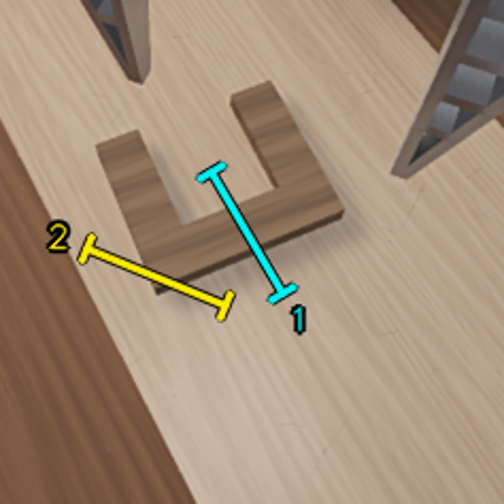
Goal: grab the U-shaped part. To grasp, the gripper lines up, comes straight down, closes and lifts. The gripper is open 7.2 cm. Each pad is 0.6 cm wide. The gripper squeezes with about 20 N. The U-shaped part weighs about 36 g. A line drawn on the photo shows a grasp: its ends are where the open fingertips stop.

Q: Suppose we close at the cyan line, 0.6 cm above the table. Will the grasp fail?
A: No
